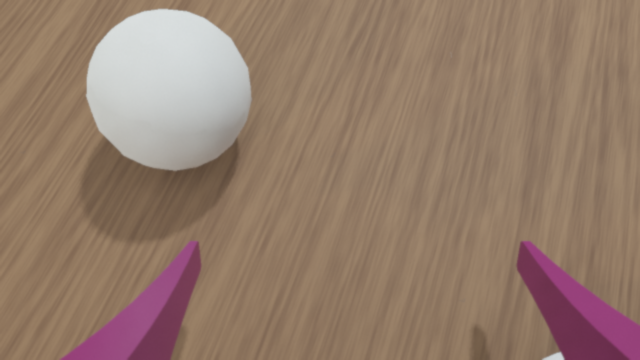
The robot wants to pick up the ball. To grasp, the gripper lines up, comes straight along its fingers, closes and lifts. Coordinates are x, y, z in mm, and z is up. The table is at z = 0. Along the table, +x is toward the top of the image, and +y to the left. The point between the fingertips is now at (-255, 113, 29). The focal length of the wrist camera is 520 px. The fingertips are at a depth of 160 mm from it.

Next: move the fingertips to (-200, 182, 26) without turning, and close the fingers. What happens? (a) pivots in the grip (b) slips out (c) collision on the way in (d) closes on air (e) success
e

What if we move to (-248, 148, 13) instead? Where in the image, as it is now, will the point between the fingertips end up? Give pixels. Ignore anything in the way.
(253, 251)

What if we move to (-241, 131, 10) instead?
(302, 233)

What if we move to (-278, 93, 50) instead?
(444, 315)

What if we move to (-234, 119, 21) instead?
(338, 203)

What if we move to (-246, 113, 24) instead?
(356, 231)
